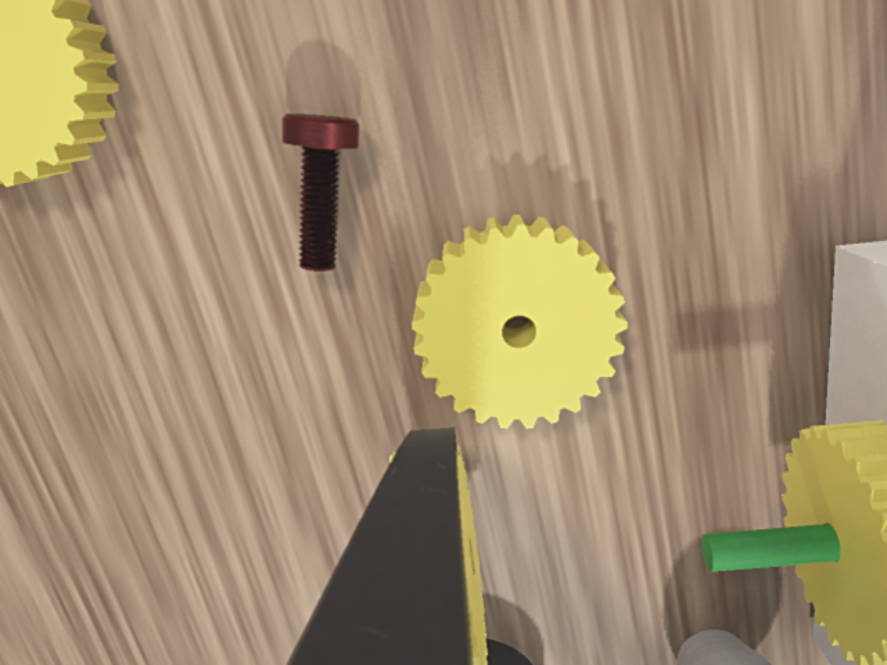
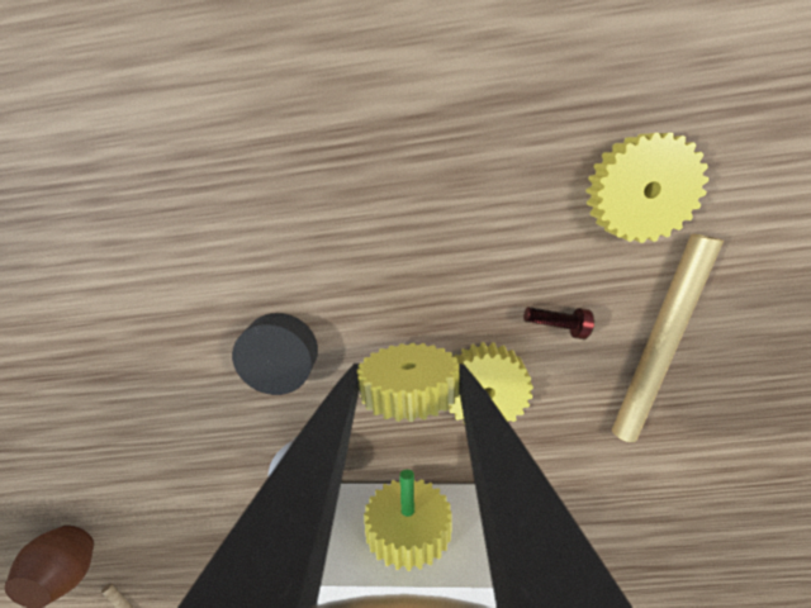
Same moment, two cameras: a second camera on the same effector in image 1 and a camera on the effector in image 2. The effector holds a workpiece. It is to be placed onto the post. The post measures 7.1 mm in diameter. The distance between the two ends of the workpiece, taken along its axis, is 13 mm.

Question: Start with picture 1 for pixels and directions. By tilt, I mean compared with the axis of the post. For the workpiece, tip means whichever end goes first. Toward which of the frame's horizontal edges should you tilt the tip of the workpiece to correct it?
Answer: Toward the bottom edge

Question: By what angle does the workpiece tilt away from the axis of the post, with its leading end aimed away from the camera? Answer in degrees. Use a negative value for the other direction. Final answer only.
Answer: -1

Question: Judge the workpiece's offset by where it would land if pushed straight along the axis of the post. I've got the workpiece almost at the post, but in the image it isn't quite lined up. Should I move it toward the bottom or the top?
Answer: bottom

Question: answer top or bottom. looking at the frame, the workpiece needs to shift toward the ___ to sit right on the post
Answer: bottom

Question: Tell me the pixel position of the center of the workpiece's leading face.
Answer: [471, 555]

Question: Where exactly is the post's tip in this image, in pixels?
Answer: [707, 552]

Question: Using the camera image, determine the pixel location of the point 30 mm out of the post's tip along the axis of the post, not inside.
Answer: [552, 565]

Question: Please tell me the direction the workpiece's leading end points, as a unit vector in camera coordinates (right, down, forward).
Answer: [0.99, -0.14, -0.07]

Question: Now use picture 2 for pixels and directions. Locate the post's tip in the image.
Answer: [406, 474]

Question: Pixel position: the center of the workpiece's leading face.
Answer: [409, 391]

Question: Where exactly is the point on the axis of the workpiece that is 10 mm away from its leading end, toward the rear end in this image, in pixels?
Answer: [408, 371]

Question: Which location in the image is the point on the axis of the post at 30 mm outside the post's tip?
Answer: [405, 423]

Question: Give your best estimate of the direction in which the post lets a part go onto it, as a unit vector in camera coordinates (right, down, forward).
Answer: [0.02, 0.93, 0.36]

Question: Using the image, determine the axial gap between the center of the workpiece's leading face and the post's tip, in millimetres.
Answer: 45.8 mm

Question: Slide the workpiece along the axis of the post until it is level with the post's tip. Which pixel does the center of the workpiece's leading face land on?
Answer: [411, 471]

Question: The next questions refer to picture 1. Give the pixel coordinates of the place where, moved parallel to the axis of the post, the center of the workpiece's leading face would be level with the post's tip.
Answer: [703, 536]
